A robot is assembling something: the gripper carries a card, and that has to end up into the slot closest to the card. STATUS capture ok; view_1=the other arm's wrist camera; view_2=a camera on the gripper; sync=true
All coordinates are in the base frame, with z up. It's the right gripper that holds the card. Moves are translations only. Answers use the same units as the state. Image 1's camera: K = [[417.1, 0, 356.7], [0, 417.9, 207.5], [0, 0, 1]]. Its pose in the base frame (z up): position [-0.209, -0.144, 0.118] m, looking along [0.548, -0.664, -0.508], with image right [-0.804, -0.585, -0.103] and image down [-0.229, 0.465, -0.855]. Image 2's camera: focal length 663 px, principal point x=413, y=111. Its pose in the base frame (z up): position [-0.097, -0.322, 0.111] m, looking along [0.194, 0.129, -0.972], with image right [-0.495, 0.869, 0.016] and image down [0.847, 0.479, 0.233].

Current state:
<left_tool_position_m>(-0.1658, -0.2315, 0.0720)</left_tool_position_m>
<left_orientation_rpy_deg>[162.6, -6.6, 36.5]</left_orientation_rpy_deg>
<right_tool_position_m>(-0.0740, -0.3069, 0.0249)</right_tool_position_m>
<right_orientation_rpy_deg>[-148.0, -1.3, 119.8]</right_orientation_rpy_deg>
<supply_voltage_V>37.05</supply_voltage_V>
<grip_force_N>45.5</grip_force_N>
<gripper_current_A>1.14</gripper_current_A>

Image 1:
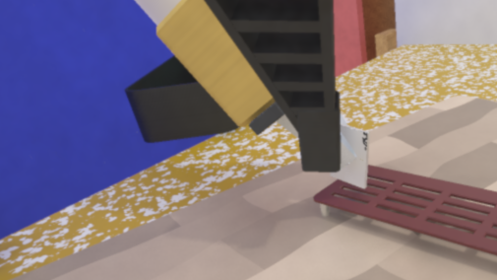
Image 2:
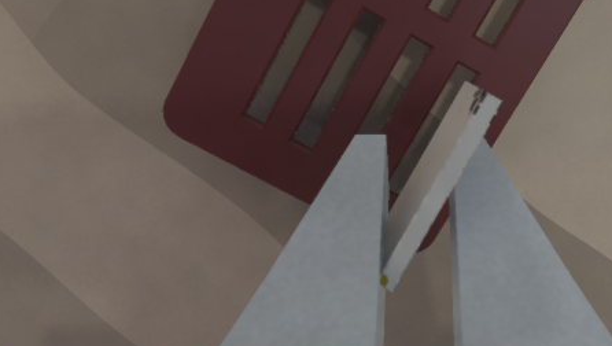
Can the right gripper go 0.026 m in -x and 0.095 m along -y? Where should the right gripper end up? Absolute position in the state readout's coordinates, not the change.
(-0.1000, -0.4019, 0.0249)

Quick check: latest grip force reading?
45.5 N
